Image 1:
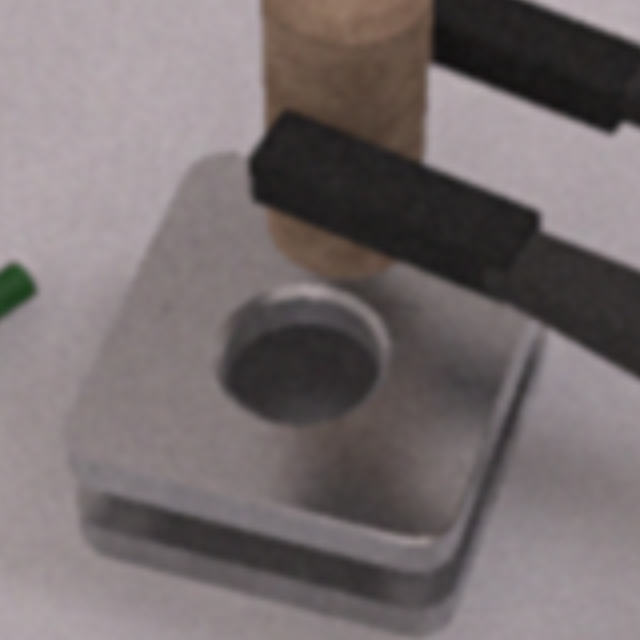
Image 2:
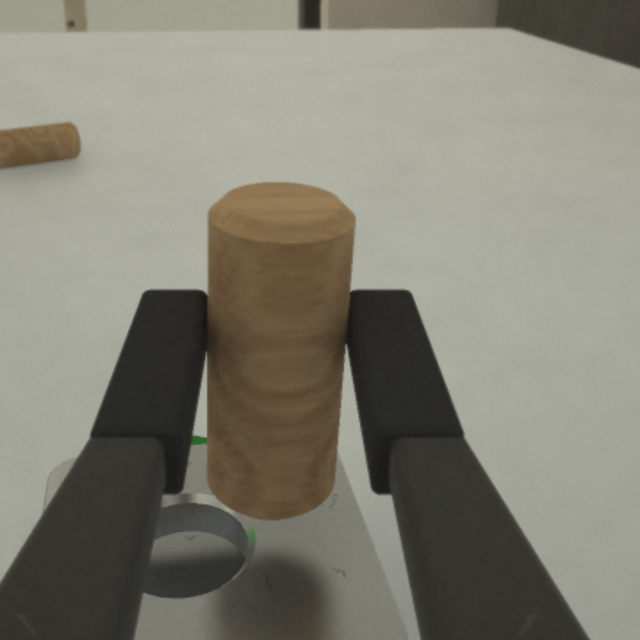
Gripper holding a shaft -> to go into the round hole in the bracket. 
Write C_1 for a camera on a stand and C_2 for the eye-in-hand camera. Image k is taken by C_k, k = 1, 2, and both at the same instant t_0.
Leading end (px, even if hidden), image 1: (344, 228)
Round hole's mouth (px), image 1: (302, 354)
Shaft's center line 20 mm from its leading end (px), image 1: (345, 102)
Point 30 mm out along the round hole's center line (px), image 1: (290, 177)
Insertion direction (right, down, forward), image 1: [-0.11, 0.58, 0.81]
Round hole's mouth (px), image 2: (183, 541)
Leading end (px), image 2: (270, 484)
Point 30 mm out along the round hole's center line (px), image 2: (173, 340)
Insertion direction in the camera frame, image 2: [0.00, 0.94, 0.35]
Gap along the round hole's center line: 8.6 mm
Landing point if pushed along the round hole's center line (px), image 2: (270, 537)
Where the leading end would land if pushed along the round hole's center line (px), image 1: (346, 277)
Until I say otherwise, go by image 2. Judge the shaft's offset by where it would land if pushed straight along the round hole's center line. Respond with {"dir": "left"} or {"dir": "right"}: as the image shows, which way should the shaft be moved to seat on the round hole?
{"dir": "left"}
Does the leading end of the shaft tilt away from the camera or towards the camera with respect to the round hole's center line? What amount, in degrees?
1° away
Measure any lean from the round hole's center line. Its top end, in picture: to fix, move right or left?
left
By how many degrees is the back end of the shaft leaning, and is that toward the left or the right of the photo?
2°, toward the right.
